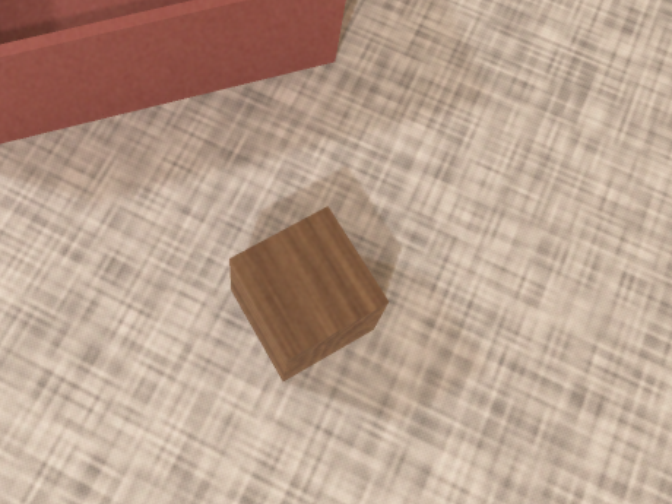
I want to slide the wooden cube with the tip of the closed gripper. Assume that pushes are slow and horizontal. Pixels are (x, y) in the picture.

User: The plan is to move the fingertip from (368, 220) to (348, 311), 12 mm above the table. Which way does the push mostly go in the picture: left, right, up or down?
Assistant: down

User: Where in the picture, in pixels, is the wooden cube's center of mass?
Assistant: (305, 295)

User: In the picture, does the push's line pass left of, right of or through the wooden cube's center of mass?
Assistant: Right of it

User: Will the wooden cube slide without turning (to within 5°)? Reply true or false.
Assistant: false
